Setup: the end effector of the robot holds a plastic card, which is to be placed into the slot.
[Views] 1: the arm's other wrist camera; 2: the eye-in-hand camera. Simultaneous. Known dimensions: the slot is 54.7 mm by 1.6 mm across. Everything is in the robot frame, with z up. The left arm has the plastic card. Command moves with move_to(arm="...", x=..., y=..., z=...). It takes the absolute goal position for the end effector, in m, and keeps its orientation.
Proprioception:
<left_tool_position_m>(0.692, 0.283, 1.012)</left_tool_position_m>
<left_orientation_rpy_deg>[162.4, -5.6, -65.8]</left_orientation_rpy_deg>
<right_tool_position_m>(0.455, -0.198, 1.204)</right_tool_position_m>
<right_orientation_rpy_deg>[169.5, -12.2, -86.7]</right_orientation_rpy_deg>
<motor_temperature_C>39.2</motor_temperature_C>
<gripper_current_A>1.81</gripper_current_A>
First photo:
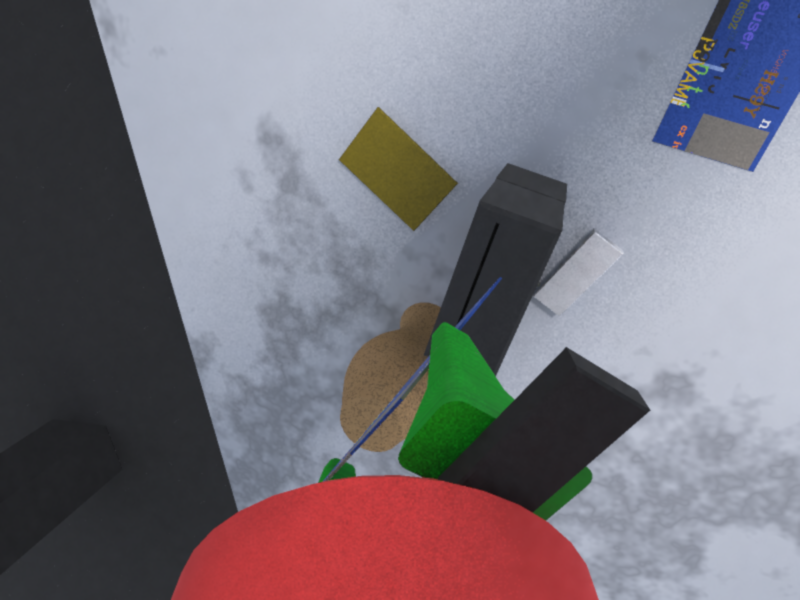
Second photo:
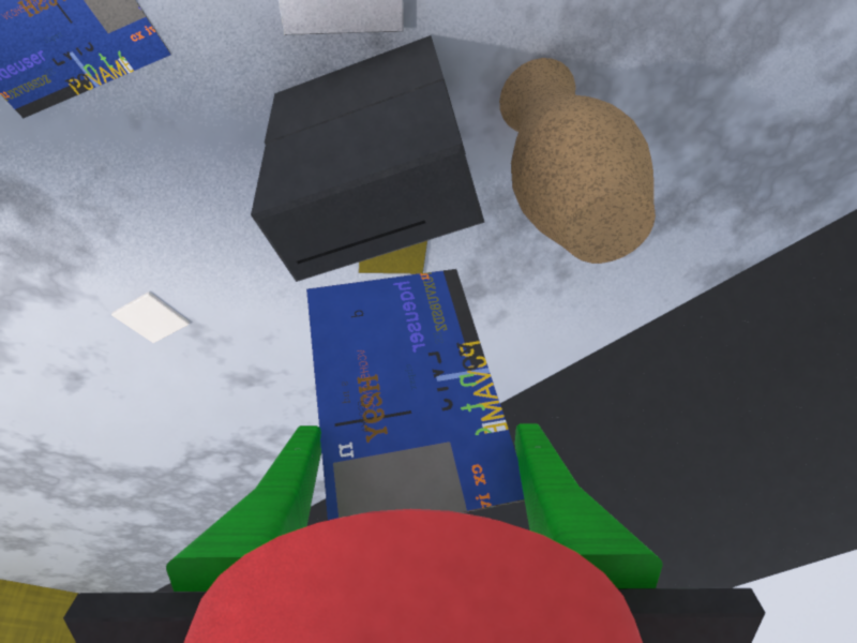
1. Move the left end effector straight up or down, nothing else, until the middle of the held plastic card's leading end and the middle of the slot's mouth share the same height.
move_to(arm="left", x=0.692, y=0.283, z=0.985)
